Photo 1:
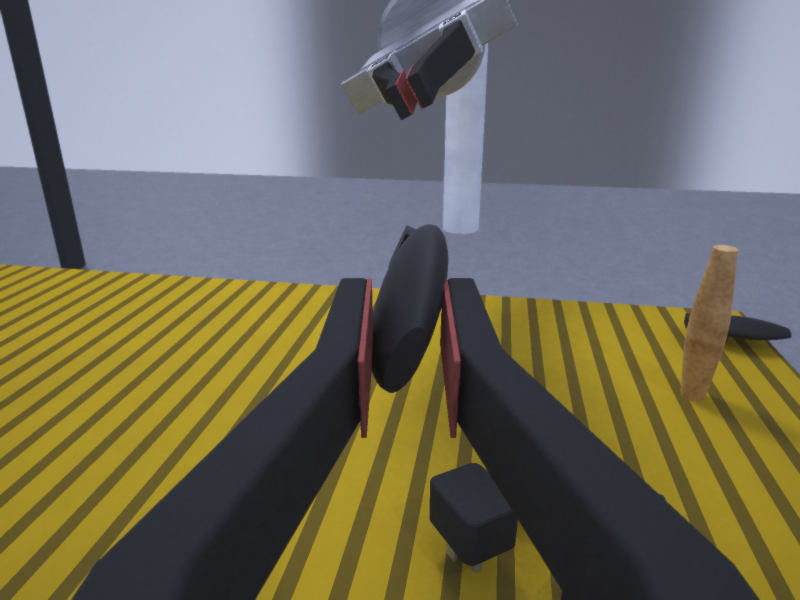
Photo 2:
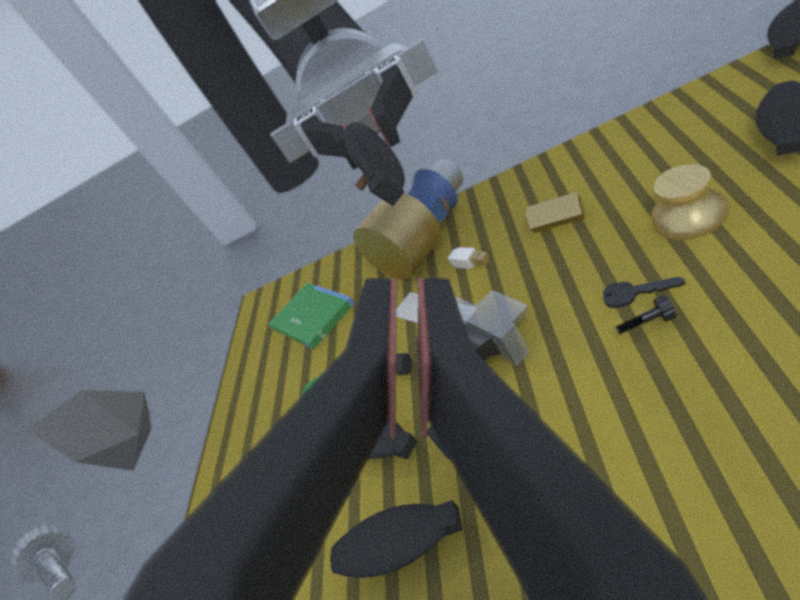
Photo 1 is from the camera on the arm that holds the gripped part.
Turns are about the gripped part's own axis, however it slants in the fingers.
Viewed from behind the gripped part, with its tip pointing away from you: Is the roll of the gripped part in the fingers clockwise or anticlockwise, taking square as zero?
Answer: Clockwise
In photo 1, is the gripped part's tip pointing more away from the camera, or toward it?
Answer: Away
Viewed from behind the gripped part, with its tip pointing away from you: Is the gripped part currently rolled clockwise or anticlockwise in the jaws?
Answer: Clockwise
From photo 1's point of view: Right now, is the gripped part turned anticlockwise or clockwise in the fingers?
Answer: Clockwise
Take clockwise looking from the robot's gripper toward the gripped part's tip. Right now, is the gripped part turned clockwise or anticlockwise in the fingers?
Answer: Clockwise
